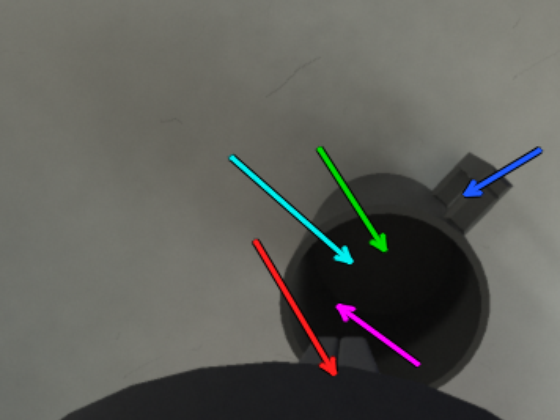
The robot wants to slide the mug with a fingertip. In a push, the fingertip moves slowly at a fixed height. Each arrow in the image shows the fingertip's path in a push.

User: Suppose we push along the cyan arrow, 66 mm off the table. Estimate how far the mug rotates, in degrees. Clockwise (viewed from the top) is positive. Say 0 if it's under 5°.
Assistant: -6
